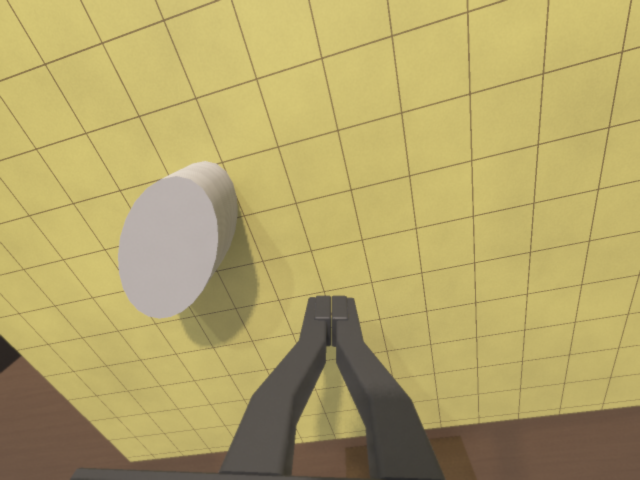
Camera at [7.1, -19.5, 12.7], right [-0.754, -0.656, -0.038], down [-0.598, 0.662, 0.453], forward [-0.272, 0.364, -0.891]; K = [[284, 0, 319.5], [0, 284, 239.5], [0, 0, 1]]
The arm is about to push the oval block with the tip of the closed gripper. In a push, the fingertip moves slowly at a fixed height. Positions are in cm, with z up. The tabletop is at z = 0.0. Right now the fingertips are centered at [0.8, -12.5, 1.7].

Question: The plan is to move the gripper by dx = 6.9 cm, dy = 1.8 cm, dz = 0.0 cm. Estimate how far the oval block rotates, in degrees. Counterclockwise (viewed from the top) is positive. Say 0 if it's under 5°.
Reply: 0

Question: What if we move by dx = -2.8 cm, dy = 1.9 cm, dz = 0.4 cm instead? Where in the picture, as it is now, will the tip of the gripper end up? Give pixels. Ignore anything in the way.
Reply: [345, 361]

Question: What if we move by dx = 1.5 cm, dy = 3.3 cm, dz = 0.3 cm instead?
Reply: [266, 334]

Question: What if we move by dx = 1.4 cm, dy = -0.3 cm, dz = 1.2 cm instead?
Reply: [311, 306]

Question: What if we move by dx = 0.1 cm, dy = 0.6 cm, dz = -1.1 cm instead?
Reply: [322, 301]
